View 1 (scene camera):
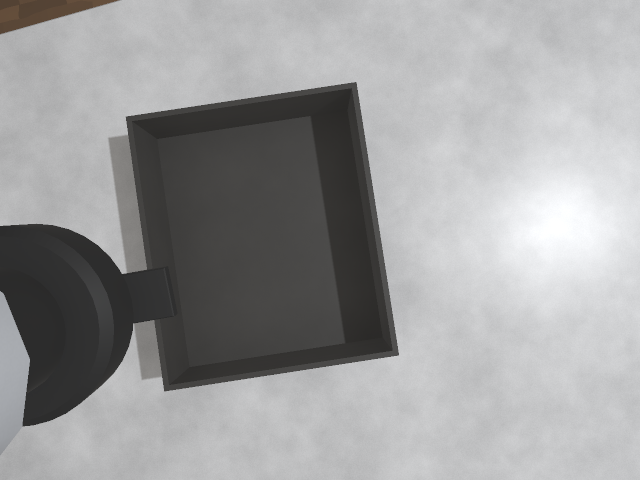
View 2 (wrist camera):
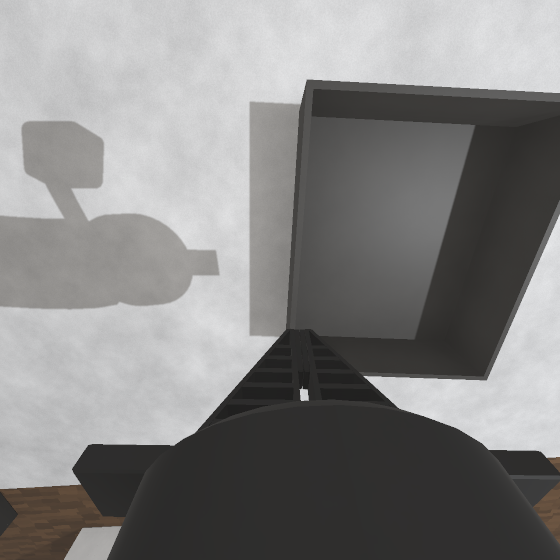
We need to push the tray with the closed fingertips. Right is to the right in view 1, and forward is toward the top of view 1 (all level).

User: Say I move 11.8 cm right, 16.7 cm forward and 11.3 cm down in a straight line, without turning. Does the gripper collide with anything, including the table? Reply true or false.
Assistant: true
